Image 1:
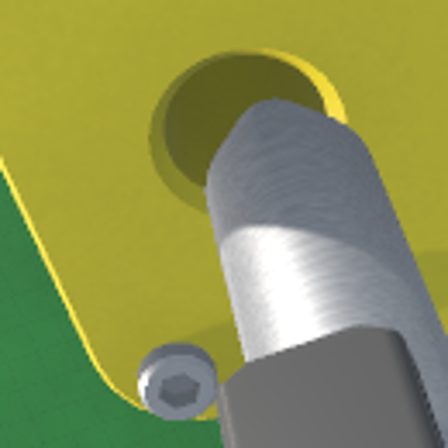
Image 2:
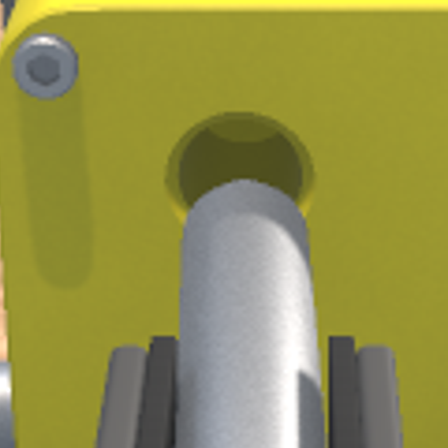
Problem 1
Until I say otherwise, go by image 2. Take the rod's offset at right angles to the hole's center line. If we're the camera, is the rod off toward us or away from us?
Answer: away from us
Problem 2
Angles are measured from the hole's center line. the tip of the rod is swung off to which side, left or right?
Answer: left
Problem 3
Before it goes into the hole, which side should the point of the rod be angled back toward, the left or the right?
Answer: It should be angled back toward the right.
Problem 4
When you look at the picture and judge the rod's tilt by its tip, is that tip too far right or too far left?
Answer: The tip is too far left.
